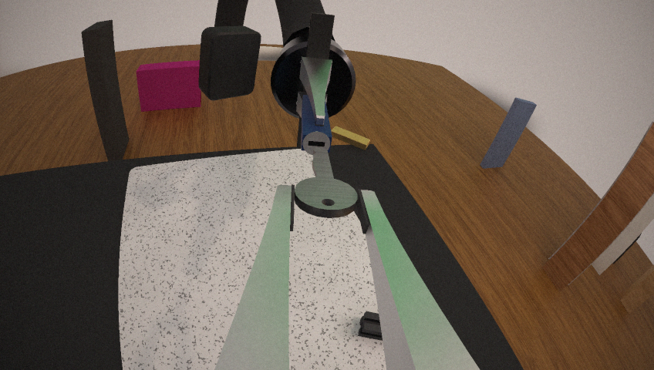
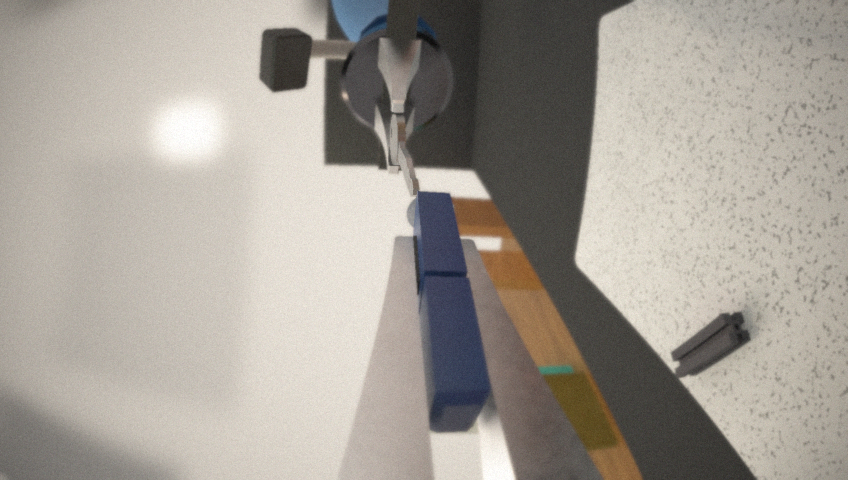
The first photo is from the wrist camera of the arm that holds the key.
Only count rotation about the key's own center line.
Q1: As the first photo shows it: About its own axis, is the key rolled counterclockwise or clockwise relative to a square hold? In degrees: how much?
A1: 0.0°
